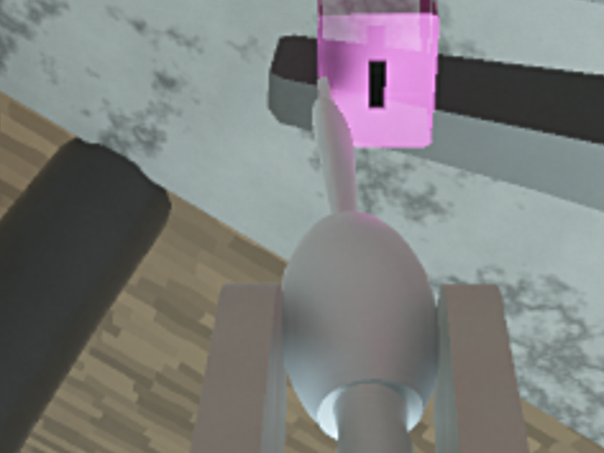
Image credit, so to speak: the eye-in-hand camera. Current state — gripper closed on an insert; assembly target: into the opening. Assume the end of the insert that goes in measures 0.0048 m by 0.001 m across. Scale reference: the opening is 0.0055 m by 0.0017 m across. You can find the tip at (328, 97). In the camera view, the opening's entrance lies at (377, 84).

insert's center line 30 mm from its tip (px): (360, 339)
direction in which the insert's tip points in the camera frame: [-0.10, -0.78, 0.61]
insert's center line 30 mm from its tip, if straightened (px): (328, 335)
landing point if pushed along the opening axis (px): (328, 83)
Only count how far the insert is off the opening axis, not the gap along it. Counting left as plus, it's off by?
4.7 mm
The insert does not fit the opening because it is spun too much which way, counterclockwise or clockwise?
counterclockwise
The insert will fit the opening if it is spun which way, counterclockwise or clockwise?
clockwise
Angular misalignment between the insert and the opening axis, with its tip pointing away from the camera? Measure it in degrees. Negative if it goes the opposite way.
-1
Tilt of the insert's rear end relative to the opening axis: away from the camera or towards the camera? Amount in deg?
away, 1°
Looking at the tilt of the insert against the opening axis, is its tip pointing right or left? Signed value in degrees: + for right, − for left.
-5
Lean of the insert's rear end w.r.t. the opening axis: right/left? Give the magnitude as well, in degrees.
right, 5°
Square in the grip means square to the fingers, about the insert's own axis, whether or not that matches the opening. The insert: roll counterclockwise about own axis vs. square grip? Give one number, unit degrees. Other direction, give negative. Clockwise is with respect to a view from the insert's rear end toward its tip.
+14
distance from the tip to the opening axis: 4.7 mm
